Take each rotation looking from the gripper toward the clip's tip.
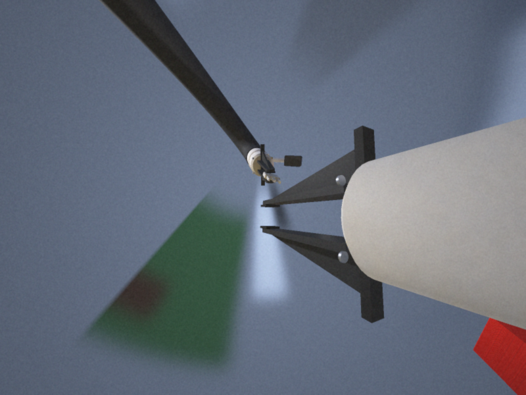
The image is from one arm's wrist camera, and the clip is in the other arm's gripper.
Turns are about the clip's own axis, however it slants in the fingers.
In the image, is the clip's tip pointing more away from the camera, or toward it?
toward
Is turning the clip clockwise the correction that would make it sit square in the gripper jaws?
yes
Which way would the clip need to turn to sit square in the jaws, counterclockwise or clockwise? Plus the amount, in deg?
clockwise, 17 degrees
